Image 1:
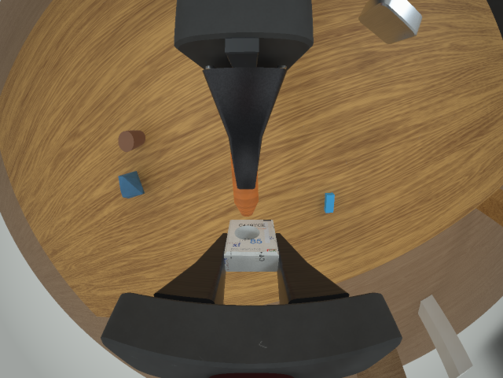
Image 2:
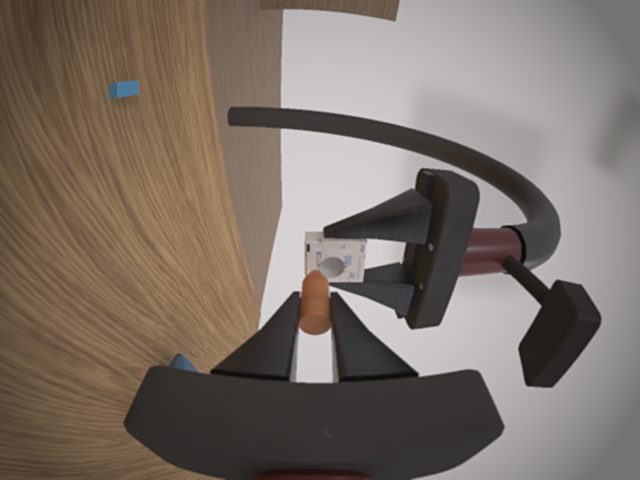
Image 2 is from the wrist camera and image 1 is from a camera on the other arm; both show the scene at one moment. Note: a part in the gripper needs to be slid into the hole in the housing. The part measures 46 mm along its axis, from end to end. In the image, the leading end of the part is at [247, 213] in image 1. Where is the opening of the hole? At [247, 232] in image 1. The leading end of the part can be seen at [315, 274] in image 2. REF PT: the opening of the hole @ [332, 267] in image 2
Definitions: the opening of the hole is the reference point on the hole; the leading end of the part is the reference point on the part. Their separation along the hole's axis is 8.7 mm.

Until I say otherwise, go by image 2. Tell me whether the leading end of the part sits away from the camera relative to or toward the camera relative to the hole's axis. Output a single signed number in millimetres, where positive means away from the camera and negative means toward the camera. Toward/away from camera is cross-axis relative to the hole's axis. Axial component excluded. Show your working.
Image 2: tip at [315, 274], hole at [332, 267]
Image 1: tip at [247, 213], hole at [247, 232]
Let g be the gap along the axis, d the offset away from image 2's camera, and s the offset to the right in image 2
s ≈ -11.6 mm
In image 2 it looks 3.7 mm out along the axis: 0.55 g + 0.83 d + 0.05 s = 3.7
In image 1 it looks 13.7 mm out along the axis: 0.83 g - 0.02 d - 0.56 s = 13.7
Solving: g = 8.7 mm, d = -0.6 mm
Answer: -0.6
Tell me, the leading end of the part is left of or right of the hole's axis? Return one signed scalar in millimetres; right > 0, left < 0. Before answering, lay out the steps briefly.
Tip at [315, 274], hole at [332, 267]
Gap along the axis ≈ 8.7 mm
Pushed straight in, it lands at [315, 267]
Its miss has a component of 16.6 px left
Scale that way ≈ 1.42 px/mm
Offset = 16.6 / 1.42 = 11.7 mm
Answer: -11.7
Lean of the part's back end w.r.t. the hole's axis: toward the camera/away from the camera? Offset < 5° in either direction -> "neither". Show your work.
If it were straight, the part would be seen about 35° from end-on
It's seen about 37° from end-on
Its back end leans 37 - 35 = 2° away from the camera, so its tip points toward the camera
Answer: neither
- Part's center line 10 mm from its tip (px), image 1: [246, 201]
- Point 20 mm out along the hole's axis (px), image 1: [246, 207]
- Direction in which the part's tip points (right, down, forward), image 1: [0.04, 0.93, 0.38]
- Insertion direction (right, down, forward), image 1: [0.00, 0.93, 0.38]
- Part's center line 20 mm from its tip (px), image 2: [315, 294]
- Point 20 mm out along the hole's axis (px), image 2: [333, 284]
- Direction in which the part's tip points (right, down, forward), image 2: [-0.01, -0.49, 0.87]
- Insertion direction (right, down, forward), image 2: [-0.01, -0.46, 0.89]
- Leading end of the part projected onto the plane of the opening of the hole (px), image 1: [247, 223]
